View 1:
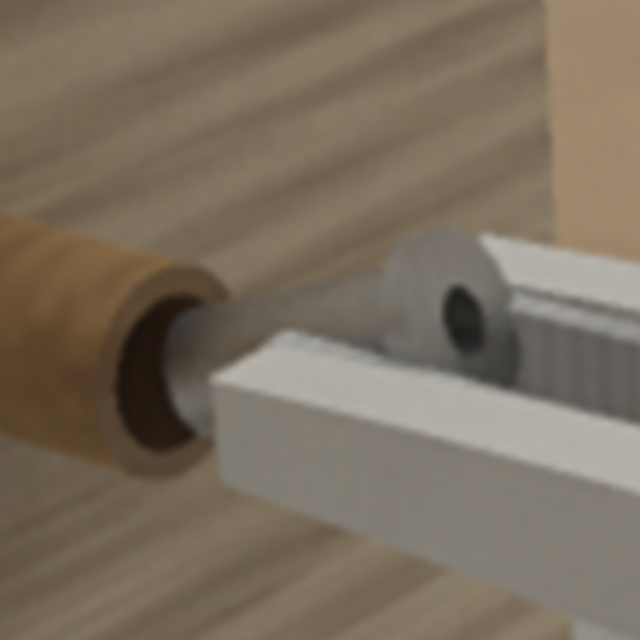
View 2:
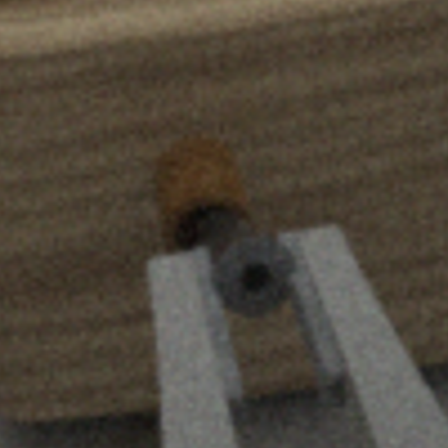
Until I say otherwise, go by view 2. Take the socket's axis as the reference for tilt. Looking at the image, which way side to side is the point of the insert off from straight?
Left
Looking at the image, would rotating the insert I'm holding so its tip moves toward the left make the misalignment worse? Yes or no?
Yes
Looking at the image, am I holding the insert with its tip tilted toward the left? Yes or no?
Yes
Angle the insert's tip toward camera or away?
toward
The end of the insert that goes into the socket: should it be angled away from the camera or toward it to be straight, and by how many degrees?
Toward the camera, 19°
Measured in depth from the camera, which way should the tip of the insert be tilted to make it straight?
Toward the camera
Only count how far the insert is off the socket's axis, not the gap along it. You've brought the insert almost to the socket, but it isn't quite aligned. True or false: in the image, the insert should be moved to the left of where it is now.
True
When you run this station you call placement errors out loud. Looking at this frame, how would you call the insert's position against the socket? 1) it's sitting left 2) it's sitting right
2
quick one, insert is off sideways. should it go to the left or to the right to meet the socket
to the left
